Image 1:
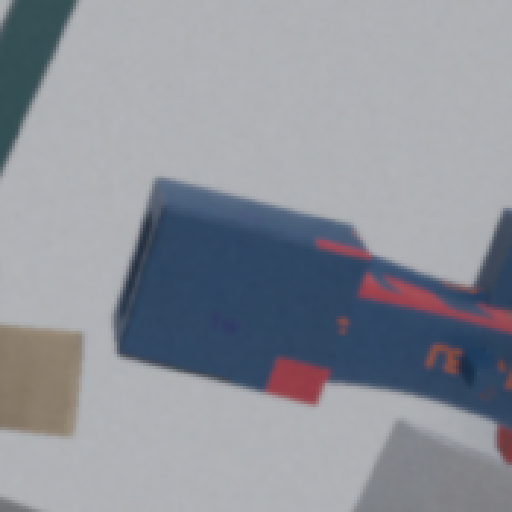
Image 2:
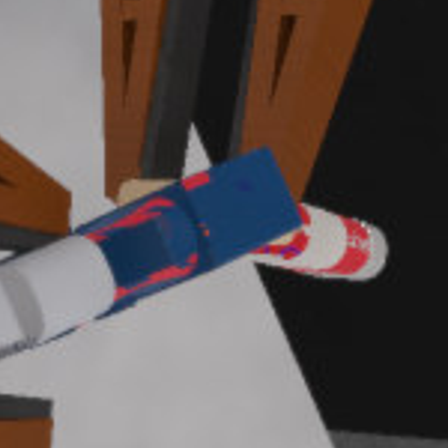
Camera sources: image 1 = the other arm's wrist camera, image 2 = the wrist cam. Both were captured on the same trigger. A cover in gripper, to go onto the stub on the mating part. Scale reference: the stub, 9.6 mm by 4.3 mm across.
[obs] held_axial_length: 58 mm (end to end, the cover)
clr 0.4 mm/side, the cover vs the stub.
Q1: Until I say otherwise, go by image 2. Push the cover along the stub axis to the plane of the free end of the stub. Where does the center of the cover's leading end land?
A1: x=246, y=211
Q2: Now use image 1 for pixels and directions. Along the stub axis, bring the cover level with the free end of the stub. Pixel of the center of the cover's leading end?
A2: x=89, y=261
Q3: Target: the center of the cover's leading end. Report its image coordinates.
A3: x=135, y=265
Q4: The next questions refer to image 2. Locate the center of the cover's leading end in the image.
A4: x=233, y=207
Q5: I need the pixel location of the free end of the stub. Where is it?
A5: x=155, y=198
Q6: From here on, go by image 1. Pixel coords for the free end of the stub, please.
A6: x=75, y=384
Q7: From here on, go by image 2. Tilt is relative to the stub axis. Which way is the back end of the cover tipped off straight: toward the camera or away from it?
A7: The back end is tipped away from the camera.
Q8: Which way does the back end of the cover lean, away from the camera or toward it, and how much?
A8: Away from the camera, 4 degrees.
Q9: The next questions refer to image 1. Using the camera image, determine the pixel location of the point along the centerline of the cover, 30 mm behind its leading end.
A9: x=461, y=346
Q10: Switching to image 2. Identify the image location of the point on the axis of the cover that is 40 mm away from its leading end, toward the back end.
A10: x=14, y=305
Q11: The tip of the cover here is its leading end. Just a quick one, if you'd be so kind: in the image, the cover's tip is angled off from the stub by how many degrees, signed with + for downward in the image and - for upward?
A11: -21°
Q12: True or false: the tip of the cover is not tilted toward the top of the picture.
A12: False
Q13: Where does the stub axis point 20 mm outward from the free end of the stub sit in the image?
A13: x=79, y=177
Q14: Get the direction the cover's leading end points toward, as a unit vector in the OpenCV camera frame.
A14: [0.62, -0.23, 0.75]
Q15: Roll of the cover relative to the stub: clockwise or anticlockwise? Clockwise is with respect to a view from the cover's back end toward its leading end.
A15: anticlockwise
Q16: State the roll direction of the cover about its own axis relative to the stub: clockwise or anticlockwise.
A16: anticlockwise
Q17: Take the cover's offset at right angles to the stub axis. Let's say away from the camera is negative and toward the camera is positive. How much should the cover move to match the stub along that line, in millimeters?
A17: -11 mm
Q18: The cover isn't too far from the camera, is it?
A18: No, it isn't.
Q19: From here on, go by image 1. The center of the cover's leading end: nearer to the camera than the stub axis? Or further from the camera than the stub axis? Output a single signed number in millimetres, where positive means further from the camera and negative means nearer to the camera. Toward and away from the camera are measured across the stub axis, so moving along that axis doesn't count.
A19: 2
